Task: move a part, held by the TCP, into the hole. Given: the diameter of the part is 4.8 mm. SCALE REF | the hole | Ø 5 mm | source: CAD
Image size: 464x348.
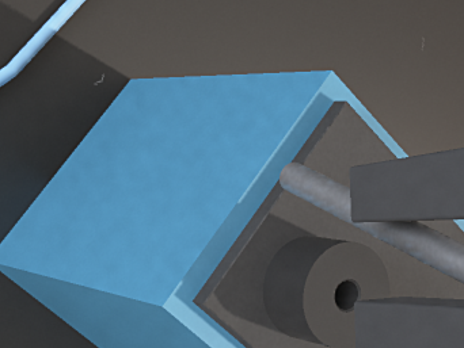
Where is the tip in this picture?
(292, 176)
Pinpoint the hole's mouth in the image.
(347, 295)
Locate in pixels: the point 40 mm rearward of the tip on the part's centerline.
(457, 260)
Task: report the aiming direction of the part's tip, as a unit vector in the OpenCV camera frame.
[-0.62, -0.32, 0.71]
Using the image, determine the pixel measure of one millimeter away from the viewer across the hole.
4.7
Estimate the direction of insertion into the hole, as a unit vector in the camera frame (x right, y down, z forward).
[-0.64, -0.09, 0.76]
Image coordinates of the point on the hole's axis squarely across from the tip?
(355, 297)
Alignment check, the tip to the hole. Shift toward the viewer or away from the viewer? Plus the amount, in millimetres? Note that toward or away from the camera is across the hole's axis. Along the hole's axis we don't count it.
away, 15.9 mm
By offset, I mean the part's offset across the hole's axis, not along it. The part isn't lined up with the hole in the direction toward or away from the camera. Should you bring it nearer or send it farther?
Farther
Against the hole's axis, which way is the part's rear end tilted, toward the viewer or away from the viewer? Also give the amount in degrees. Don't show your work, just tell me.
away, 2 deg
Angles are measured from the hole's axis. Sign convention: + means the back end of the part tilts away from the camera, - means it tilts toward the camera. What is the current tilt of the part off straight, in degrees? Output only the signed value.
+2
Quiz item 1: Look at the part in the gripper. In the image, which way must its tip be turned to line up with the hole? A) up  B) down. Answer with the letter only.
B
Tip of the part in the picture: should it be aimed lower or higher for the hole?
lower
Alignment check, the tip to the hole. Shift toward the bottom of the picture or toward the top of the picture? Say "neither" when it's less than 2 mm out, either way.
down
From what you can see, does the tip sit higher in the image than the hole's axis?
yes
